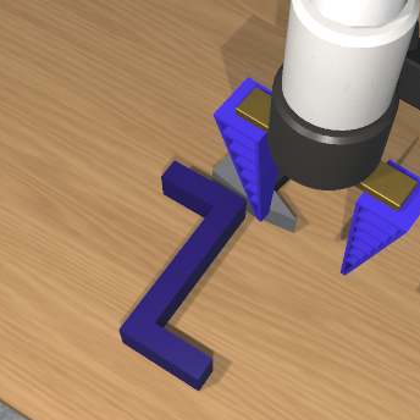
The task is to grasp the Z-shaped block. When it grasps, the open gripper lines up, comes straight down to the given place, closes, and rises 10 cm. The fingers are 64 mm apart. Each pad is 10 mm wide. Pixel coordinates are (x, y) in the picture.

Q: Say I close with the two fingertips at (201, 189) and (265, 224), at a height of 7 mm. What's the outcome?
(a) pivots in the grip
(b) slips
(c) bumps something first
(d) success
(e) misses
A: c
